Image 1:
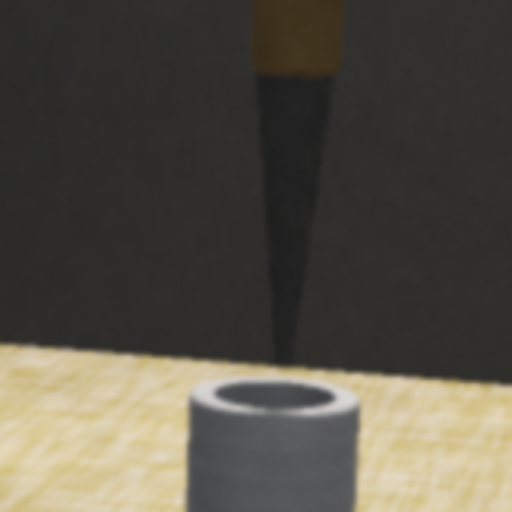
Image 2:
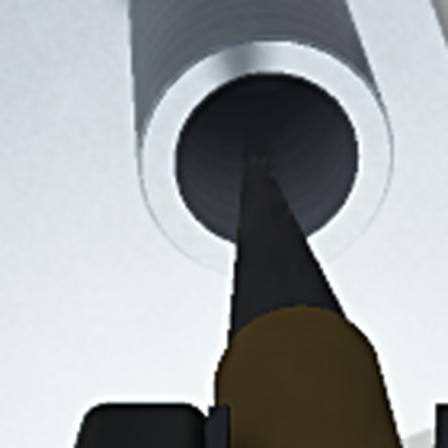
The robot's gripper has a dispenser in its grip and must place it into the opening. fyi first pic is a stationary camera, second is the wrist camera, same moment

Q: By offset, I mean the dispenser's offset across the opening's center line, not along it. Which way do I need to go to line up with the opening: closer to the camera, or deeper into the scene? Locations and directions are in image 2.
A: Deeper into the scene.
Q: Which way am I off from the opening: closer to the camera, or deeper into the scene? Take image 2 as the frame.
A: Closer to the camera.
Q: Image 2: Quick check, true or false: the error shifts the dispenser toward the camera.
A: True
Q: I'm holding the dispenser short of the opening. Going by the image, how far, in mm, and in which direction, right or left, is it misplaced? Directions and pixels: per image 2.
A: 1.1 mm, left
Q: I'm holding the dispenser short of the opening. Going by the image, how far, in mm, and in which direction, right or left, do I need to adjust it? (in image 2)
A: 1.1 mm, right
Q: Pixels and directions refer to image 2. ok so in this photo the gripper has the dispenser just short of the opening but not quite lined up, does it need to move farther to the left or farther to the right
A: farther to the right
